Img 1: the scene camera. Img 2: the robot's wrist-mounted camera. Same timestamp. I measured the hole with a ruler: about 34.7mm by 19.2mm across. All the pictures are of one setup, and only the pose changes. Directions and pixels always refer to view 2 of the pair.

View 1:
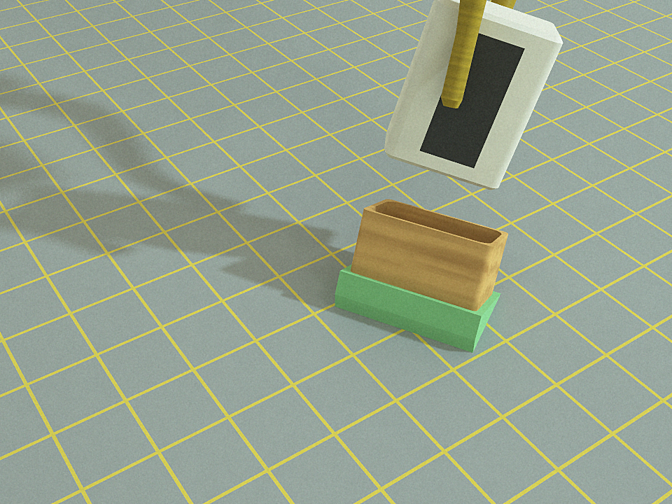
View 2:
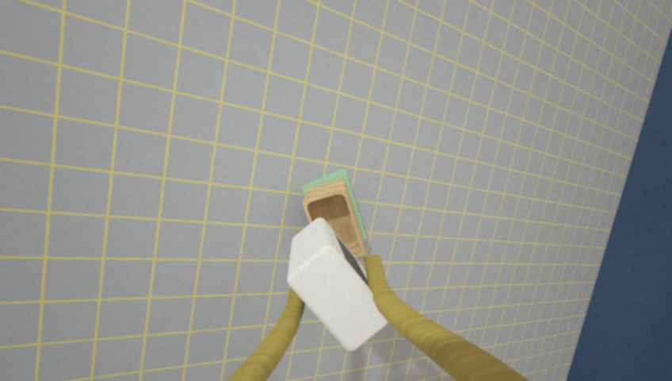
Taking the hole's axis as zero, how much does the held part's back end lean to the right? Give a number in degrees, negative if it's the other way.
+6
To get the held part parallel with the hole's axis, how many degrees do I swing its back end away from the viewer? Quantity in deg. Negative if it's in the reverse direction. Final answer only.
+13
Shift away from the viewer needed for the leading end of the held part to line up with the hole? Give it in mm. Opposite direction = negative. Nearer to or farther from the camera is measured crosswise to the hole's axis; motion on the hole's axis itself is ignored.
-5.3

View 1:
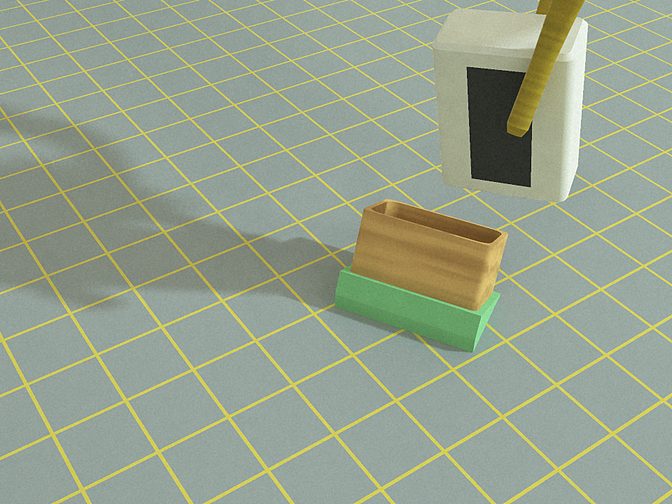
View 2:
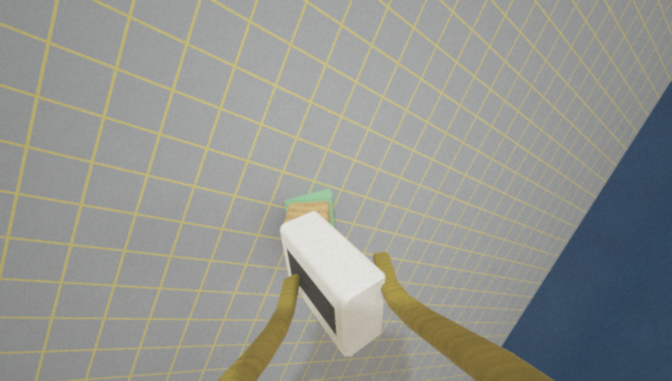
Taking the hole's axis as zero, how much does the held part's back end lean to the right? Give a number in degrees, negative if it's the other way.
+35
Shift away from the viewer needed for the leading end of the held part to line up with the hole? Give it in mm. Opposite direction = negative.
+15.8

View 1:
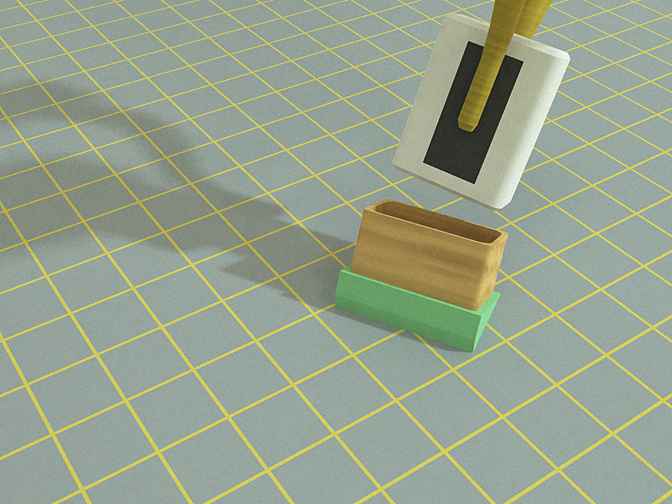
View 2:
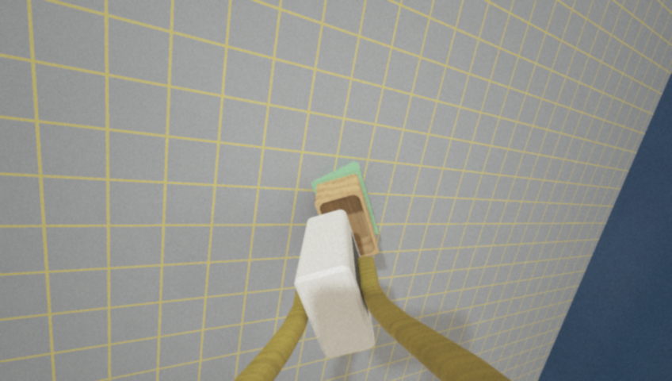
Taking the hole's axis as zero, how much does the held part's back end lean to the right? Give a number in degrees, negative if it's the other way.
-1
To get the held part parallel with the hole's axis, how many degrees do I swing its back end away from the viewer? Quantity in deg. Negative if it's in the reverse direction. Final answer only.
+8
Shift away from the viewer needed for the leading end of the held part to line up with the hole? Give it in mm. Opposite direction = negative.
-1.5
